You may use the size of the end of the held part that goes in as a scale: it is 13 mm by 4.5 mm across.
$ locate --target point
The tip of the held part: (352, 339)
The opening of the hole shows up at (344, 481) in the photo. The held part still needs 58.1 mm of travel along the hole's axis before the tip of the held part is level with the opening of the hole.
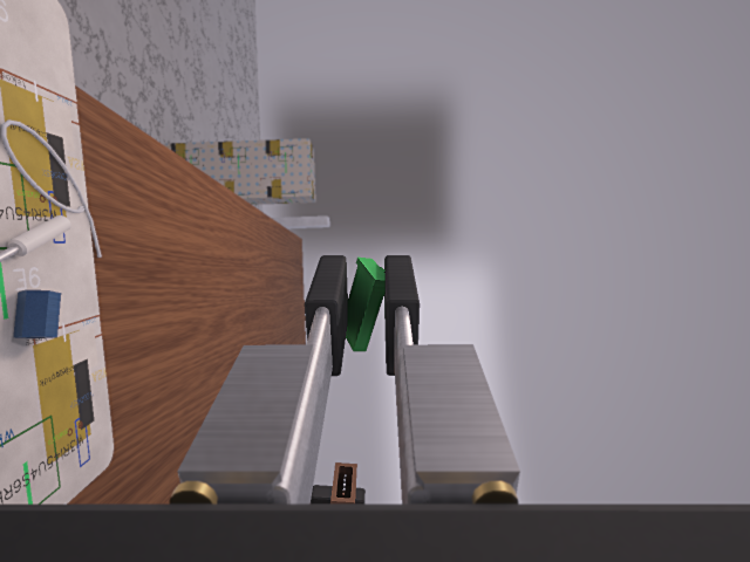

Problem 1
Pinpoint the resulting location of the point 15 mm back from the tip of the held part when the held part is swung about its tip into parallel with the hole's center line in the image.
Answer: (356, 295)

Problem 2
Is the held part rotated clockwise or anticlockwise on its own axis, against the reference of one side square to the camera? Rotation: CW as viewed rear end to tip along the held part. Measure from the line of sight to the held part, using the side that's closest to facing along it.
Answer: anticlockwise

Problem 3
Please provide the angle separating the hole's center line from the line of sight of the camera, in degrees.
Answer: 41.6

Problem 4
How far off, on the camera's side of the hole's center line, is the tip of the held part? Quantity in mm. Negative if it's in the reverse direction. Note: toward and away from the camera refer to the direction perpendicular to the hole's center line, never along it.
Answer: -1.1

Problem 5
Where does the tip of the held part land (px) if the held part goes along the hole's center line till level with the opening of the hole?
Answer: (341, 478)

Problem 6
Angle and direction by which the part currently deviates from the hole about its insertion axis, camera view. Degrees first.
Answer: 22.7° counterclockwise

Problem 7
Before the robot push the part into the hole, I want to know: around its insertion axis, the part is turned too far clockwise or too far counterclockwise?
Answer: Too far counterclockwise

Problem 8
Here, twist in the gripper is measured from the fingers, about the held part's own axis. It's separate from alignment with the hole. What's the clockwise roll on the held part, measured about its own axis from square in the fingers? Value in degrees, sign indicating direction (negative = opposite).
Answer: -22.7
